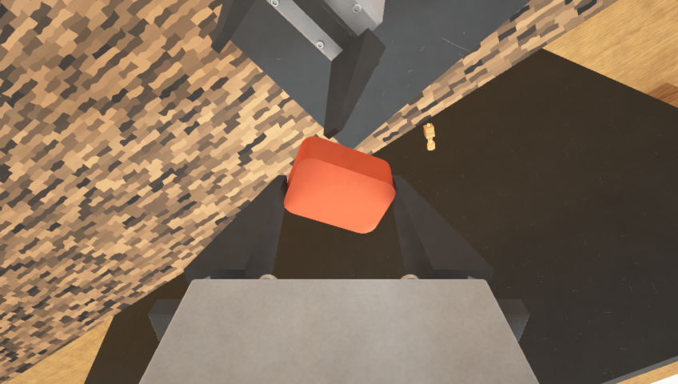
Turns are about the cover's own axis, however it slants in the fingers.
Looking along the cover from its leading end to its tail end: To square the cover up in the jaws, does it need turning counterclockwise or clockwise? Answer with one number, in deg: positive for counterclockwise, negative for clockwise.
-22

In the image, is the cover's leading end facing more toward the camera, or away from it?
away

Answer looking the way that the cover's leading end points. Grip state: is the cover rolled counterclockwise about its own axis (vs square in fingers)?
no

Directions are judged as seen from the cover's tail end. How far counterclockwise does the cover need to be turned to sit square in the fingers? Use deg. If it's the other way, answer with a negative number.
22

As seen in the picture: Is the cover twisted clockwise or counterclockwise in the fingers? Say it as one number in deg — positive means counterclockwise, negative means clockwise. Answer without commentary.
-22
